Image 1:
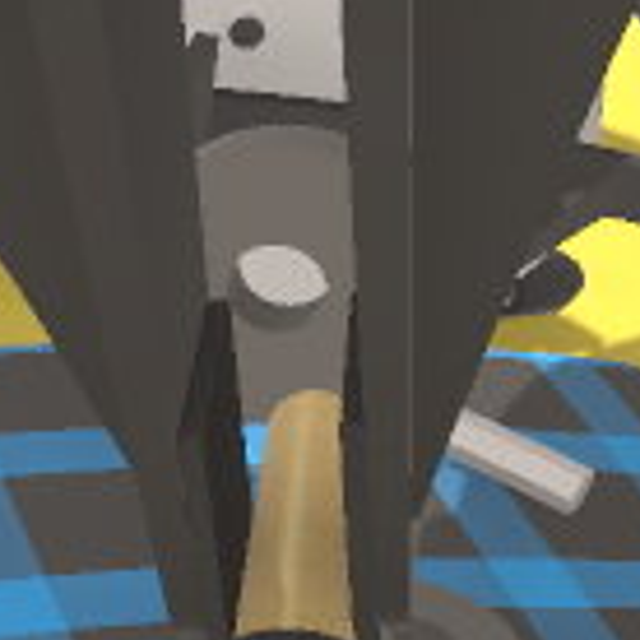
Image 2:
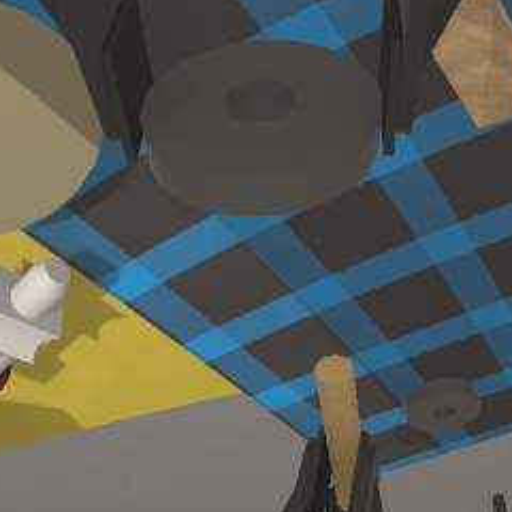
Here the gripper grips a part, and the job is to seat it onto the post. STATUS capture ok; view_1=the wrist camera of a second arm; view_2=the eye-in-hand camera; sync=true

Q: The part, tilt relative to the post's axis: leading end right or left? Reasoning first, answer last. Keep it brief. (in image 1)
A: Leading end at (275, 289)
10 mm back along its center line: (290, 258)
If it were straight, that would be at (280, 266)
The difference has a component of 8.9 px right
At about 8.65 px/mm, that's 8.9 / 8.65 = 1.0 mm
Its back end leans asin(1.0 / 10) = 6° that way, so its leading end points left
So: left
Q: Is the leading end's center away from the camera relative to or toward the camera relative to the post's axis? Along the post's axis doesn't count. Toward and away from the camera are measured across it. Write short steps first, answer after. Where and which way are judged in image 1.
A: Image 1: leading end at (275, 289), post at (314, 431)
Image 2: leading end at (263, 140), post at (333, 369)
Let g be the gap along the axis, d the offset away from image 1's camera, and s the offset to the right in image 1
s ≈ -5.8 mm
In image 1 it looks 16.8 mm out along the axis: 0.36 g - 0.93 d - 0.05 s = 16.8
In image 2 it looks 38.7 mm out along the axis: 0.67 g + 0.74 d - 0.08 s = 38.7
Solving: g = 53.7 mm, d = 3.0 mm
So: away
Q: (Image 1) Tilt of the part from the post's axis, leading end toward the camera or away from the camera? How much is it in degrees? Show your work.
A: Leading end at (275, 289)
10 mm back along its center line: (290, 258)
If it were straight, that would be at (280, 266)
The difference has a component of 9.6 px toward the camera
At about 7.66 px/mm, that's 9.6 / 7.66 = 1.3 mm
Its back end leans asin(1.3 / 10) = 7° that way, so its leading end points away from the camera
So: away, 7°
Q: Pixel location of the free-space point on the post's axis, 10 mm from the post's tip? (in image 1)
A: (318, 393)
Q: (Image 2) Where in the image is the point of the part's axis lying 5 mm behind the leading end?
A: (261, 116)
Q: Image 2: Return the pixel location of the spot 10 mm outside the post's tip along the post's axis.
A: (328, 336)
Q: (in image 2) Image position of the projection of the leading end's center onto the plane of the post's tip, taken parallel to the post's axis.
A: (305, 360)
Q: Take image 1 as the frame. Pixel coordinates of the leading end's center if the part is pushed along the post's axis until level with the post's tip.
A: (241, 456)
